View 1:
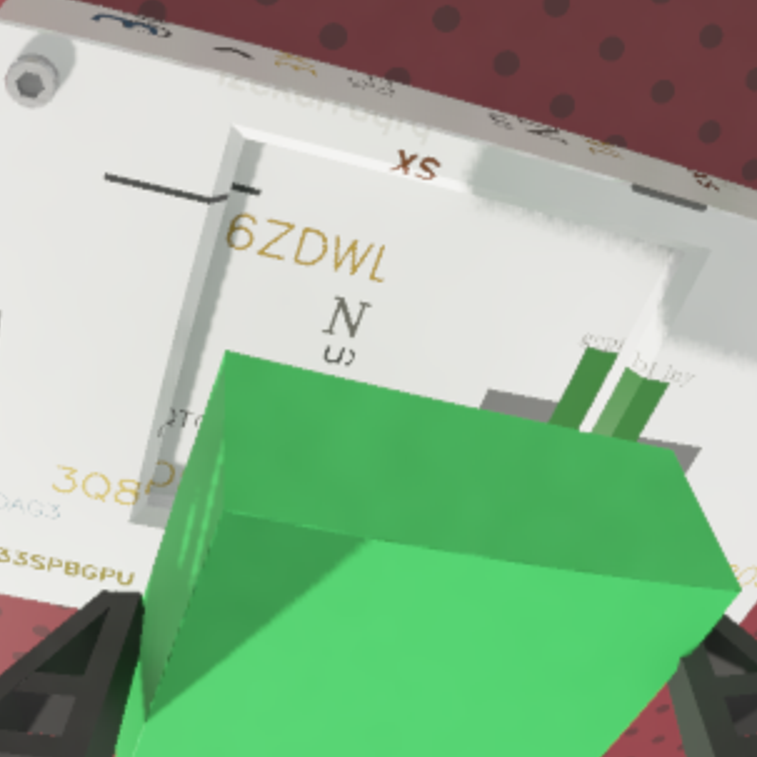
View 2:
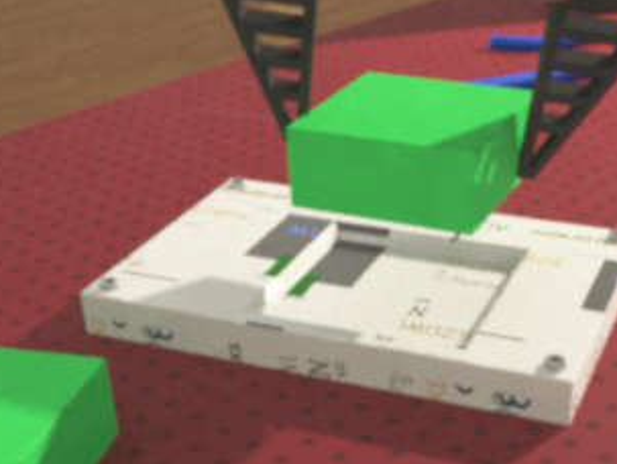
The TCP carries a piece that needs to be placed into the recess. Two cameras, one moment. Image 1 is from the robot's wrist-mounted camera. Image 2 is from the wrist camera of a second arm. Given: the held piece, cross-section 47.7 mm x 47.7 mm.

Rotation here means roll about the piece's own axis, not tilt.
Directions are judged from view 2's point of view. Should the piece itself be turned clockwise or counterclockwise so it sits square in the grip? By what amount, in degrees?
21° counterclockwise

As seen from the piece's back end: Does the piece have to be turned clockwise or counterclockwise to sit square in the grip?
counterclockwise

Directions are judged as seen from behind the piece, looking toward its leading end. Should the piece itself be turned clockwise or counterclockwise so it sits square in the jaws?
counterclockwise
